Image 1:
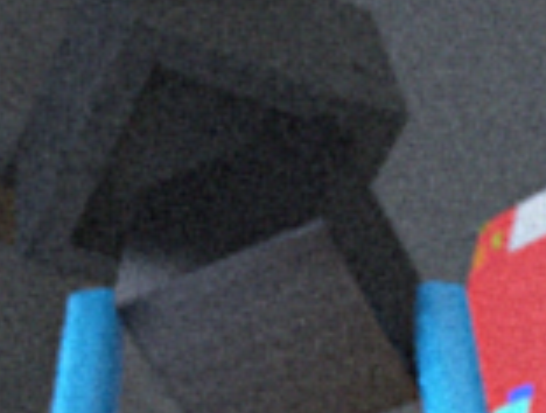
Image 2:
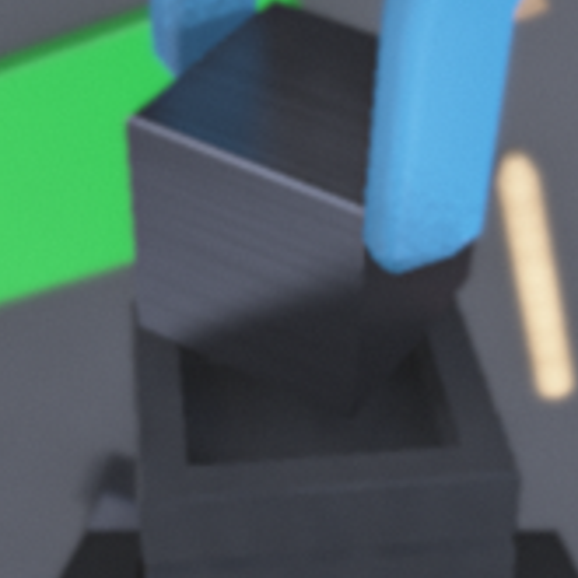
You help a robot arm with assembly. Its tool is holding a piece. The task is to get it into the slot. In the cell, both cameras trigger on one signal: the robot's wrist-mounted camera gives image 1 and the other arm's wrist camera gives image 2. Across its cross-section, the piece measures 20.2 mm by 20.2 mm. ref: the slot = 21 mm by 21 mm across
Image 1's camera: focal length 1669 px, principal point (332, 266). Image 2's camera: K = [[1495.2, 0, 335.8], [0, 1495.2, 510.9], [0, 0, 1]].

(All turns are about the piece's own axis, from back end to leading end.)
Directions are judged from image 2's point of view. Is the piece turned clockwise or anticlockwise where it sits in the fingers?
anticlockwise
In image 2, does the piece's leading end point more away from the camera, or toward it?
away
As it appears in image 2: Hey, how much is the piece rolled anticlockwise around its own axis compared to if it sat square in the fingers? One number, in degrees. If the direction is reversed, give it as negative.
+26
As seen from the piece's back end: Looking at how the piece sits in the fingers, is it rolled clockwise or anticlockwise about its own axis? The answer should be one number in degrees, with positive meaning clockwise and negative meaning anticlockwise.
-26
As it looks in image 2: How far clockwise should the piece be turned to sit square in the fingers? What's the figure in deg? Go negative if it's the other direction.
+26
